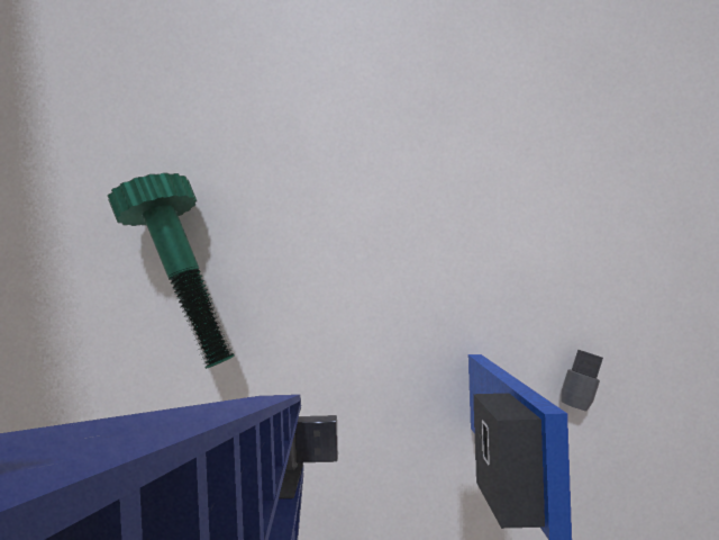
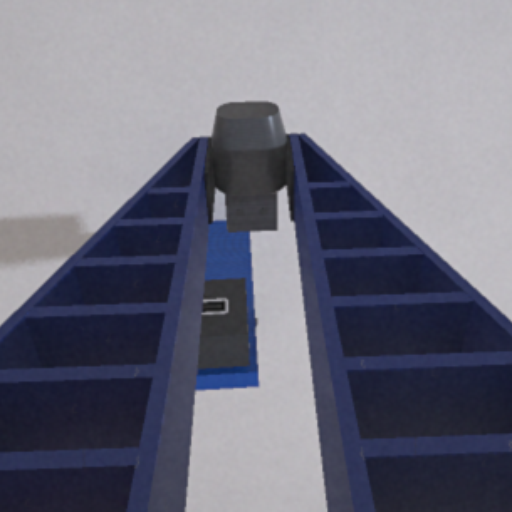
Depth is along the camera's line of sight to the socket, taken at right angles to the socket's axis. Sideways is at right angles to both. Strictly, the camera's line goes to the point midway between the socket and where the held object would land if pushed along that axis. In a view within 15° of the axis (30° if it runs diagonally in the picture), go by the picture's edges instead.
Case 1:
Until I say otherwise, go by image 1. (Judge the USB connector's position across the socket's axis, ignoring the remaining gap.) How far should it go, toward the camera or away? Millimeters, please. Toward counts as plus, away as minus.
-32 mm
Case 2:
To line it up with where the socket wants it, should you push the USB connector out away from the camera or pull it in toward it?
Push out
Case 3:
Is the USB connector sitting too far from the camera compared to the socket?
No
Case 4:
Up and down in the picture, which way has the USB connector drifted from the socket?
Up
